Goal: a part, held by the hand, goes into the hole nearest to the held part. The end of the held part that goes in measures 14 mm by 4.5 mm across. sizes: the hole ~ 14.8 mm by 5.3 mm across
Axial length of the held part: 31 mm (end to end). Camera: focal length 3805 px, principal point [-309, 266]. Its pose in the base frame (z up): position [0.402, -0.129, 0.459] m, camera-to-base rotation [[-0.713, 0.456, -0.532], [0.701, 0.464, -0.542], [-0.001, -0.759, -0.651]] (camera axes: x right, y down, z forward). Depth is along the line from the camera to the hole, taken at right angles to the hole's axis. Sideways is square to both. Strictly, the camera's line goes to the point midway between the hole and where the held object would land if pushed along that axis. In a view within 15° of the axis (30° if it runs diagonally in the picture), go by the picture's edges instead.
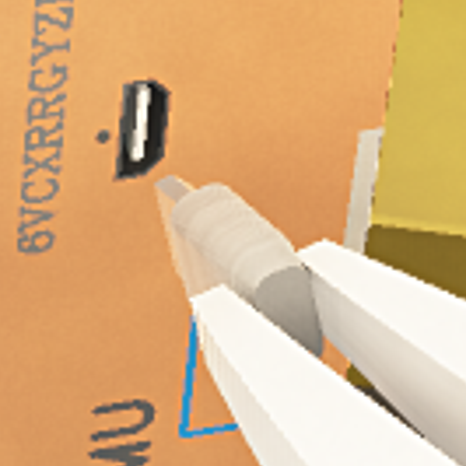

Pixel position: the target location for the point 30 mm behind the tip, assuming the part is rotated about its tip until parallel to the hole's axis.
[260, 374]
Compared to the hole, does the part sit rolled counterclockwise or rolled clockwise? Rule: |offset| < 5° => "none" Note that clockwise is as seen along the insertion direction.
counterclockwise
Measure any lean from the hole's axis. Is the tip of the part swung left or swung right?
It's swung left.
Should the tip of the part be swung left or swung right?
It should be swung right.
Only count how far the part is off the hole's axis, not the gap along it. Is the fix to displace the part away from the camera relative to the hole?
No
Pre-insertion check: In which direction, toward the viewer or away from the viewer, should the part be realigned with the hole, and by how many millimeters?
Toward the viewer, 7 mm
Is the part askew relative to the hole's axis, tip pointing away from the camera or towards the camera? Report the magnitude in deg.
away, 11°
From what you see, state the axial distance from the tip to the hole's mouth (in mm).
11 mm
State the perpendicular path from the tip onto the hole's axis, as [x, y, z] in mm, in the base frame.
[1.6, -1.0, 7.2]
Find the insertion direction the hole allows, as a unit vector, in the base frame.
[-0.51, -0.86, 0.00]
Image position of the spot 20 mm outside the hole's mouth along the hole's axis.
[194, 225]
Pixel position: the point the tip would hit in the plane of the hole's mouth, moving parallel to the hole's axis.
[152, 169]
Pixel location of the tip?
[179, 221]
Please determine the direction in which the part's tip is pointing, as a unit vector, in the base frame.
[-0.41, -0.87, -0.25]
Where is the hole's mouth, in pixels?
[143, 128]
